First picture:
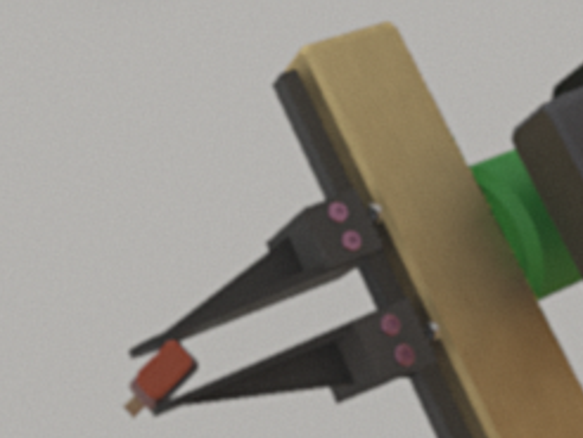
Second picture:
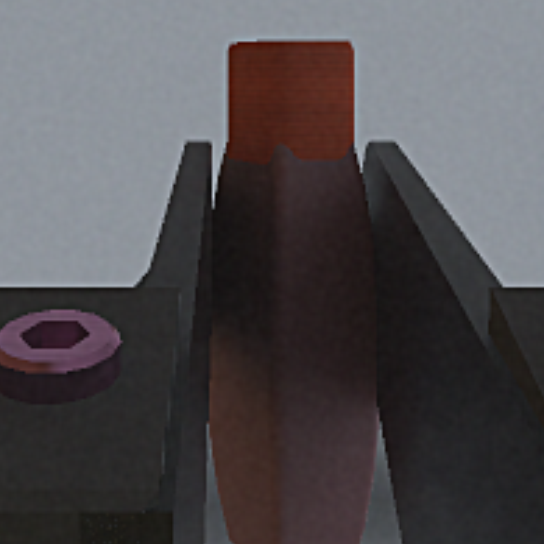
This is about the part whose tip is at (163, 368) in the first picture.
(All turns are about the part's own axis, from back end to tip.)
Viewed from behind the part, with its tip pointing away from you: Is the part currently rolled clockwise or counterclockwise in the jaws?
Clockwise
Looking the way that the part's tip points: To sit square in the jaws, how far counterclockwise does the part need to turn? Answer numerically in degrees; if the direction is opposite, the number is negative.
21
